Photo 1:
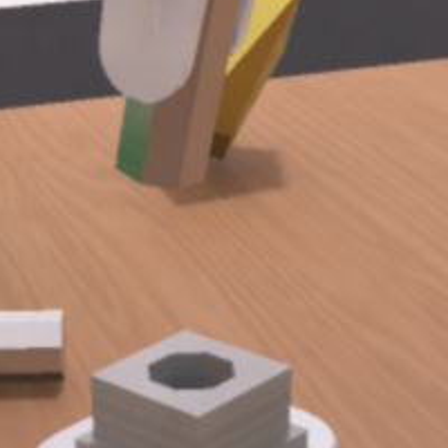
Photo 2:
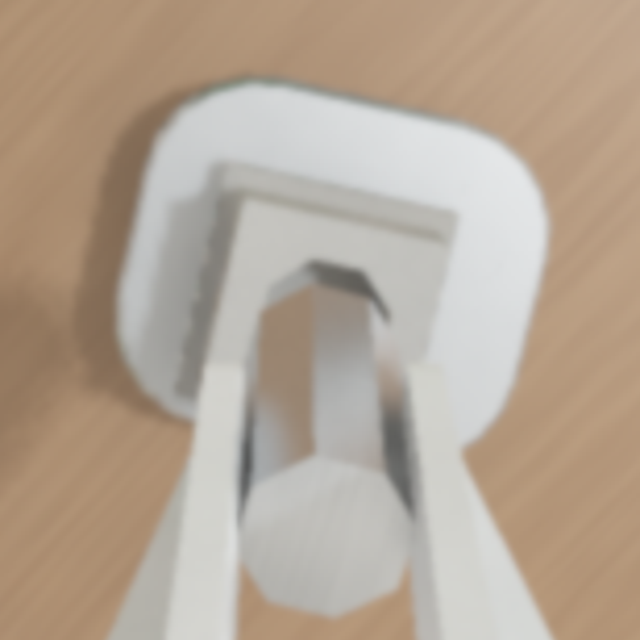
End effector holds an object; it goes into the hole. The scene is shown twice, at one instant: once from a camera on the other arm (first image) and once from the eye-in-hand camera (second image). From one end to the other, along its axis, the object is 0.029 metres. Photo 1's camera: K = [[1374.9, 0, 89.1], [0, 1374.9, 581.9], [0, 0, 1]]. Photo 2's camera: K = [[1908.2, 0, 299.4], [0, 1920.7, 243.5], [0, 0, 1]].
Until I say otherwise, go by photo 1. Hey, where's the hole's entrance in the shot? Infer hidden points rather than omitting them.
(191, 370)

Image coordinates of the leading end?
(159, 165)

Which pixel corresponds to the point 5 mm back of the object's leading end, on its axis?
(166, 130)

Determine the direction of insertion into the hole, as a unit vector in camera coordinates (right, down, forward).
[0.04, 0.83, 0.56]

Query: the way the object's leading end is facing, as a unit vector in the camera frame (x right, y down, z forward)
[-0.13, 0.71, 0.69]

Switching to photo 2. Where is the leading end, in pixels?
(320, 354)

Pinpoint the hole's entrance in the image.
(324, 325)

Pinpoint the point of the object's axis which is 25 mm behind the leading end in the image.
(324, 509)

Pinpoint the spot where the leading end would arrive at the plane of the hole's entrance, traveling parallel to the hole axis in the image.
(300, 290)

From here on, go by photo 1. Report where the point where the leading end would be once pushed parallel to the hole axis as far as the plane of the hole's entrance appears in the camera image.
(162, 372)

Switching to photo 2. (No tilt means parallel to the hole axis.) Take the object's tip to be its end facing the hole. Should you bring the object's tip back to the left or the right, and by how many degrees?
The left, 3°

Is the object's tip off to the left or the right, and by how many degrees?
The right, 3°

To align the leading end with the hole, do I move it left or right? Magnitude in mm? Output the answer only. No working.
Right, 2.3 mm

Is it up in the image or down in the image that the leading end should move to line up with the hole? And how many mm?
Down, 3.4 mm

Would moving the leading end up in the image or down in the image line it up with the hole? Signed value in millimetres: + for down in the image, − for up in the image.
3.4

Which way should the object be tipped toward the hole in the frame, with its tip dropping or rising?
dropping

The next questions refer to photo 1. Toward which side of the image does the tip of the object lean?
Left

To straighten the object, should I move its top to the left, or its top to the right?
Top to the left
